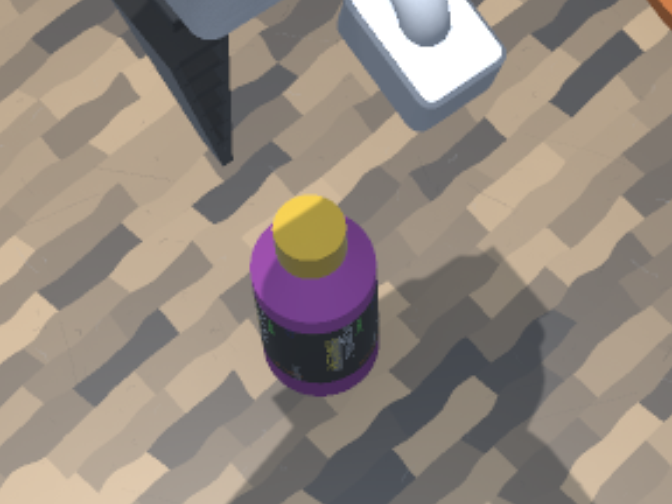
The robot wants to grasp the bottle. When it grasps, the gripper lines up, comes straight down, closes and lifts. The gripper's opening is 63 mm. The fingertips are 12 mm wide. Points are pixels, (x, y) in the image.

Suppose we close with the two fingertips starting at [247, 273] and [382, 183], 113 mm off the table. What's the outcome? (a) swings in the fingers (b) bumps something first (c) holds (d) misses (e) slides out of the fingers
d
